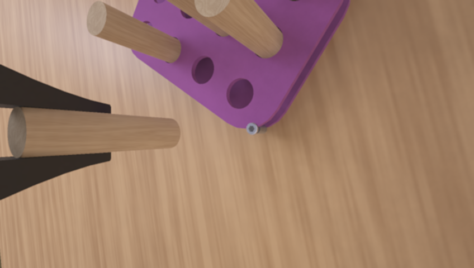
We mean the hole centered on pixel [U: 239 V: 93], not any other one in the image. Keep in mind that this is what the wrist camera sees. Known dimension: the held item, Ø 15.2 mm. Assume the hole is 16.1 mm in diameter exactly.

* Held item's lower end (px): (169, 133)
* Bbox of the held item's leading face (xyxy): [159, 118, 180, 148]
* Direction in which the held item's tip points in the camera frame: [0.52, 0.00, 0.85]
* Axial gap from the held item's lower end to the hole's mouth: 20 mm
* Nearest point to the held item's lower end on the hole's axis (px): (217, 86)
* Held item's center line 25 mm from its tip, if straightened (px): (125, 133)
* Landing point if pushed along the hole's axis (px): (195, 133)

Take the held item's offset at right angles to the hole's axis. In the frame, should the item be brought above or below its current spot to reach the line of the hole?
Above

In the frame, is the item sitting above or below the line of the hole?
Below

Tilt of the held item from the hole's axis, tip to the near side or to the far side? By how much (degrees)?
2° to the near side

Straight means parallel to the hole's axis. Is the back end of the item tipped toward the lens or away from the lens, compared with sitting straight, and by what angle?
Away from the lens, 2°

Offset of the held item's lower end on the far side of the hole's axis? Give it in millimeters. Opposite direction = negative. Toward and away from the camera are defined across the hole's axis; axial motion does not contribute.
26
